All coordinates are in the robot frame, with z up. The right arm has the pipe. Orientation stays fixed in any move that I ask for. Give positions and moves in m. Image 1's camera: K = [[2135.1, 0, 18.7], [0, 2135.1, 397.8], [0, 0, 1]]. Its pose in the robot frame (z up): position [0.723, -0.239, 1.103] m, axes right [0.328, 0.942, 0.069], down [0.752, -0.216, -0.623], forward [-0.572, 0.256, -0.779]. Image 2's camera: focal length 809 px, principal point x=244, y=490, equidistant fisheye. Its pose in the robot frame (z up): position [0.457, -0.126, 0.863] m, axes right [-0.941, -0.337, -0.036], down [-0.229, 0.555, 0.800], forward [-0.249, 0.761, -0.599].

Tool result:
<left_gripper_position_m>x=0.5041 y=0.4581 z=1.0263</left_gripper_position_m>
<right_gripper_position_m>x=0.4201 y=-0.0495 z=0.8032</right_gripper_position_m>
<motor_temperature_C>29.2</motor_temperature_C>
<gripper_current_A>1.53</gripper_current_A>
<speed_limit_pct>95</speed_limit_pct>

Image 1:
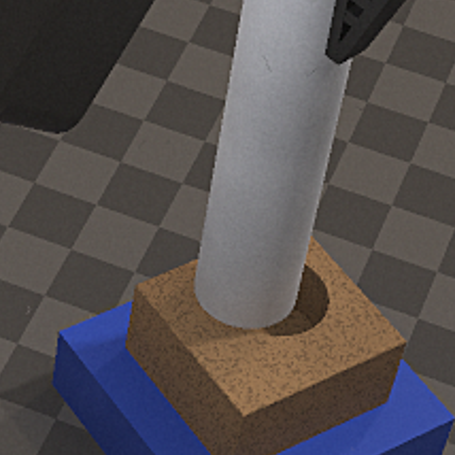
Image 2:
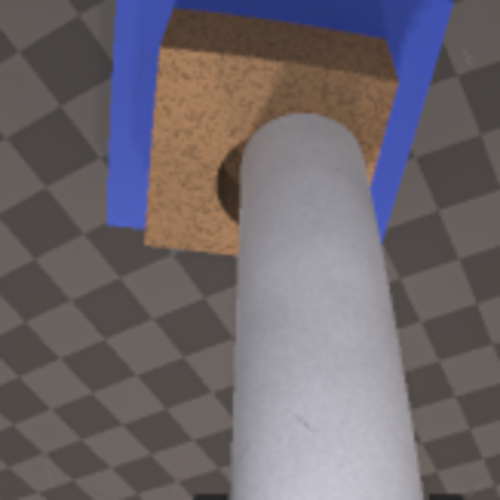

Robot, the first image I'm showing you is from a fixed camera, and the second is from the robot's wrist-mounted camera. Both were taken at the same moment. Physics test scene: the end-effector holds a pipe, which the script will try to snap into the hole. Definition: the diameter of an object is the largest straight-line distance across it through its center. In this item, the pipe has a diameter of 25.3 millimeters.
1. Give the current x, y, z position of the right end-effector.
x=0.4201 y=-0.0495 z=0.8032
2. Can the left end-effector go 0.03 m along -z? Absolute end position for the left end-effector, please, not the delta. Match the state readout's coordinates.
x=0.5041 y=0.4581 z=0.9963
